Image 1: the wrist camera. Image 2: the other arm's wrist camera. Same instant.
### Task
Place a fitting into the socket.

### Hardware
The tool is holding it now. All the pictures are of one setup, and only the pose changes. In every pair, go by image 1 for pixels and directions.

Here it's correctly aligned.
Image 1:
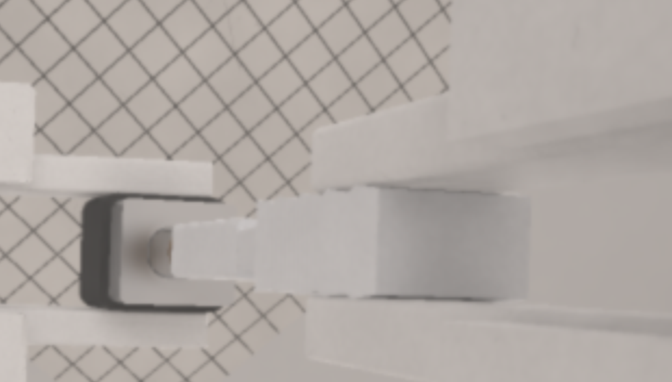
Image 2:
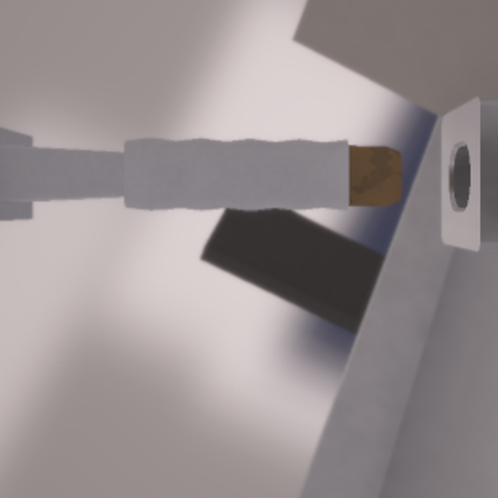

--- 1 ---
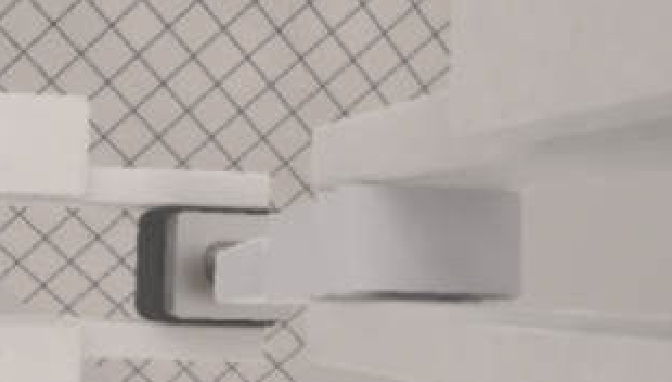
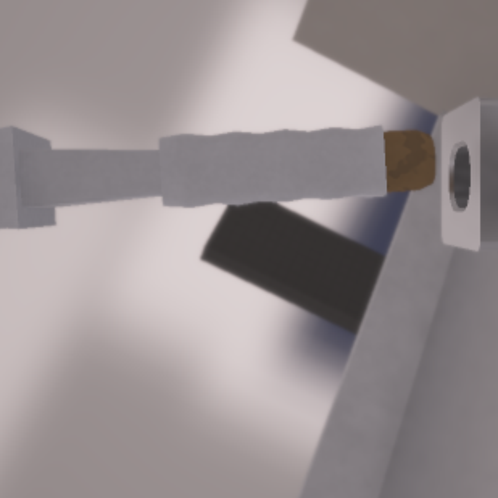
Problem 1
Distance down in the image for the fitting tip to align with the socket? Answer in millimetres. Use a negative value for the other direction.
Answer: -2.1
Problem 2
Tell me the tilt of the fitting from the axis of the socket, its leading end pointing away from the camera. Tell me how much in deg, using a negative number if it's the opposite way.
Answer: +4
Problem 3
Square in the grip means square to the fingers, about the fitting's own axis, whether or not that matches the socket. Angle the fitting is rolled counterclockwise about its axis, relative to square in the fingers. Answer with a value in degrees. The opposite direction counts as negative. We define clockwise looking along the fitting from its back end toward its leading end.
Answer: 0
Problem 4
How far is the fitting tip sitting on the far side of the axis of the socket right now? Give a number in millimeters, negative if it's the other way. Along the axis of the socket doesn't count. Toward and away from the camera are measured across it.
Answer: +0.1
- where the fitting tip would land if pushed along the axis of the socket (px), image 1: x=235, y=279
